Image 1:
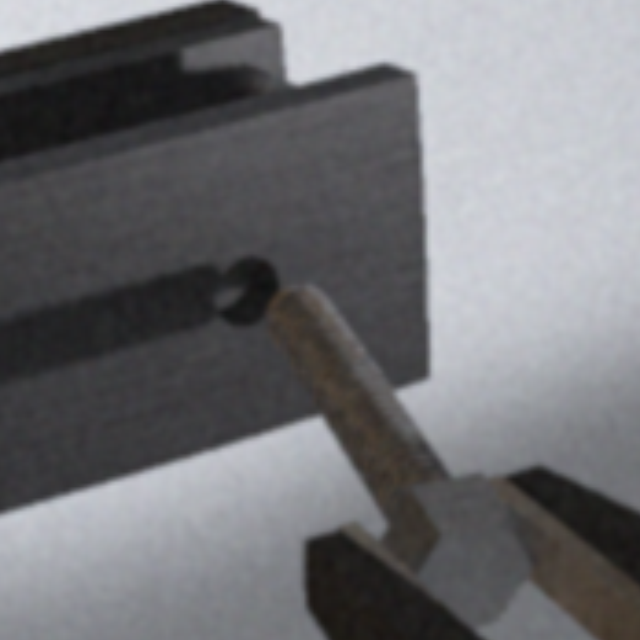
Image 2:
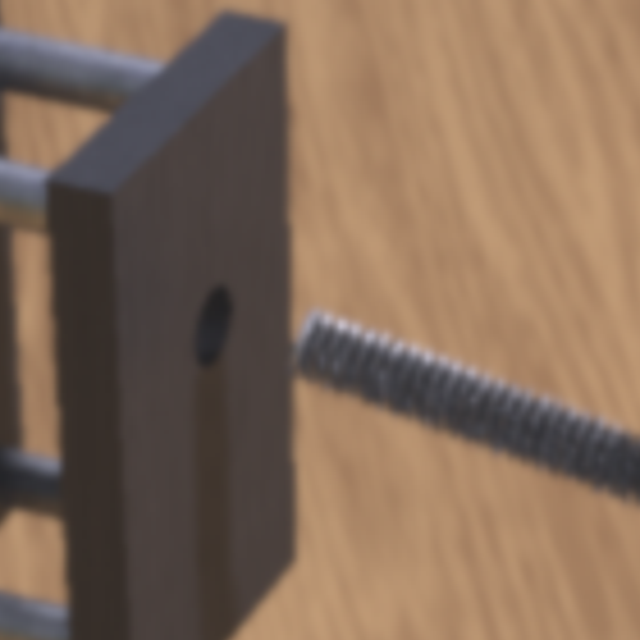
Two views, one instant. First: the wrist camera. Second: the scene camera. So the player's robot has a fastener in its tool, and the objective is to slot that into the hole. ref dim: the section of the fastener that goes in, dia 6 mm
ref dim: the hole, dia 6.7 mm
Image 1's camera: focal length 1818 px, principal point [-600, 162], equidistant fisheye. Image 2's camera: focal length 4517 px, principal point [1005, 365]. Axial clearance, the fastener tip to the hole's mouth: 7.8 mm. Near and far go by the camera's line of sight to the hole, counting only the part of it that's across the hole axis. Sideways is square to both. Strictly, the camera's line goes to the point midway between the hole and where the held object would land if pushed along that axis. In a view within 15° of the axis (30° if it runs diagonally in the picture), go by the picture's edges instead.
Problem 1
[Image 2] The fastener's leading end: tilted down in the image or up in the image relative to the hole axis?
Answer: Up

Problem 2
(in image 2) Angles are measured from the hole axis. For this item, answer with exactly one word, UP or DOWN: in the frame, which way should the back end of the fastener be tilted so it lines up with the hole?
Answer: UP

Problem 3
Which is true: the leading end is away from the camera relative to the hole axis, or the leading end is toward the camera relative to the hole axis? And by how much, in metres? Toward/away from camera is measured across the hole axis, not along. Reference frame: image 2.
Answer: 0.0007 m toward

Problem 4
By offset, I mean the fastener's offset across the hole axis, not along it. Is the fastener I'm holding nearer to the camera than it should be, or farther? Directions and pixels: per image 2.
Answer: It's nearer than it should be.

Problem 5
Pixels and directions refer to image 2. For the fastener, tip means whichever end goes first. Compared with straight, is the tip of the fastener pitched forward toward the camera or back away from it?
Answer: The tip is pitched forward toward the camera.

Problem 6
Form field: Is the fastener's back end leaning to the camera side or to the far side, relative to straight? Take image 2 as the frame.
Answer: The back end leans 10.6° to the far side.
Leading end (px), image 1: [296, 313]
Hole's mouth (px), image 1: [247, 292]
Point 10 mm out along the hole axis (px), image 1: [302, 328]
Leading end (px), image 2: [302, 342]
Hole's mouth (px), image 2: [213, 326]
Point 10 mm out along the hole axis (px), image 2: [331, 352]
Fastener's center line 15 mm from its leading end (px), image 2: [482, 410]
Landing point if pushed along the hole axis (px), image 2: [210, 321]
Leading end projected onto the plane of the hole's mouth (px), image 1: [253, 285]
